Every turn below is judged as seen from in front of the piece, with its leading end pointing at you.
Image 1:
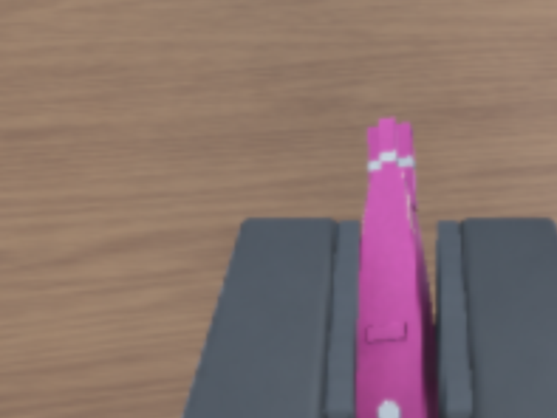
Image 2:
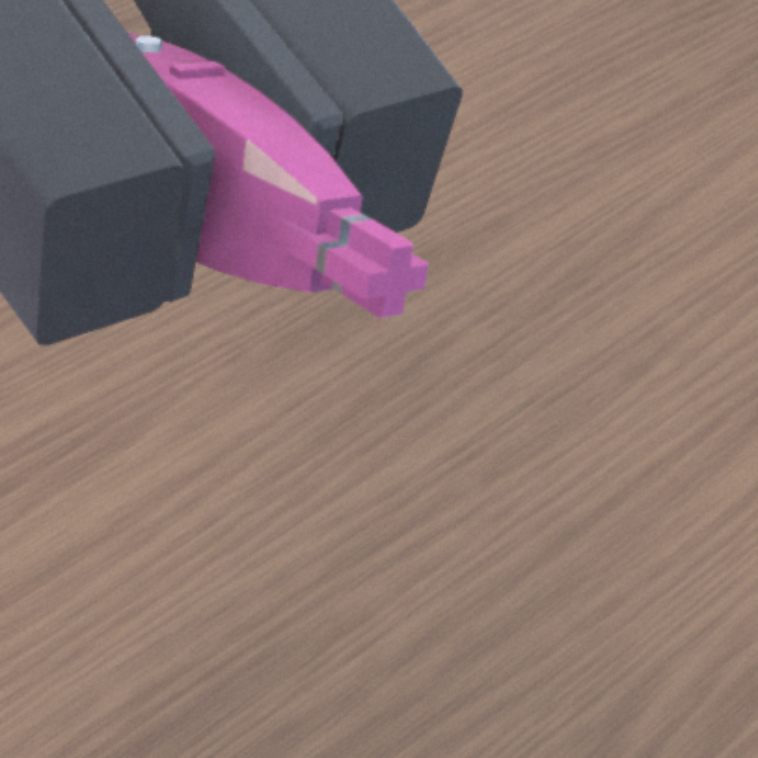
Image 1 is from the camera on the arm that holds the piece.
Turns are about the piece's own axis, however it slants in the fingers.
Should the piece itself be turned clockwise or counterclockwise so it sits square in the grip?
Counterclockwise

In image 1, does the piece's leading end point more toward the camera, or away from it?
Away
